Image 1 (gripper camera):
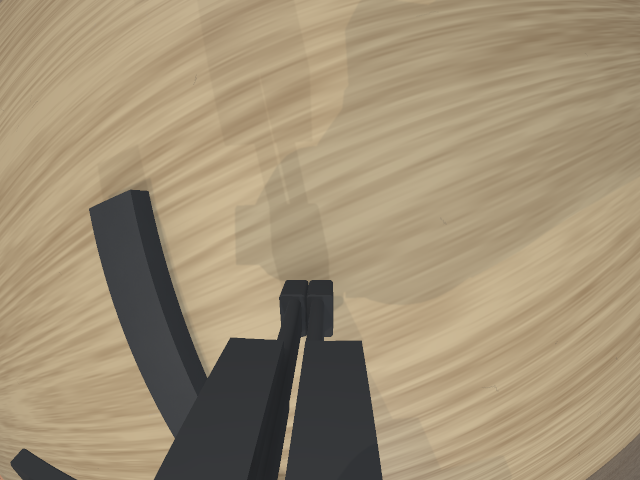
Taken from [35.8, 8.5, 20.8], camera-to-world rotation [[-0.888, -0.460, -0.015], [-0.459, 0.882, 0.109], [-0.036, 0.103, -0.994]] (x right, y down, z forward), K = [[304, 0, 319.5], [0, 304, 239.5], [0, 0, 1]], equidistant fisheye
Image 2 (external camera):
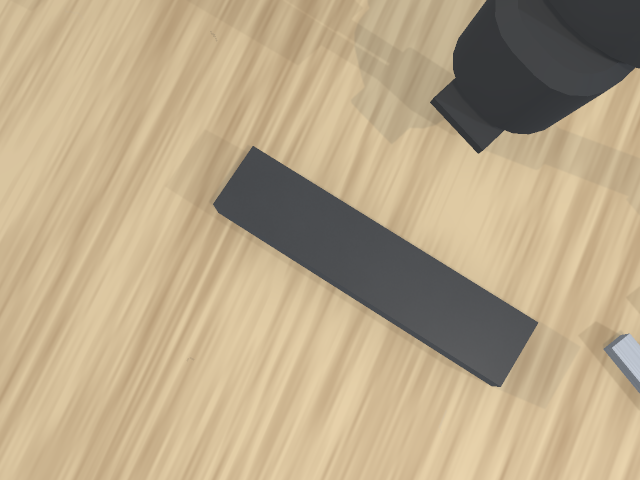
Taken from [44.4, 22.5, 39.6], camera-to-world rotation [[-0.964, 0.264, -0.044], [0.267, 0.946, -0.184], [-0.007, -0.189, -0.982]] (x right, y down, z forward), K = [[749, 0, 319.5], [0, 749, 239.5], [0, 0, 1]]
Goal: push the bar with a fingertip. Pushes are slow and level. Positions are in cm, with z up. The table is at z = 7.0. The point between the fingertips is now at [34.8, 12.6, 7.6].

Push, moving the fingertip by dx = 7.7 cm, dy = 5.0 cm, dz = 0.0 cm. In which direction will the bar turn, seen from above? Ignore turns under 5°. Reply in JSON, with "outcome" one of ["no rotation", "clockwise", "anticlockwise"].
{"outcome": "anticlockwise"}
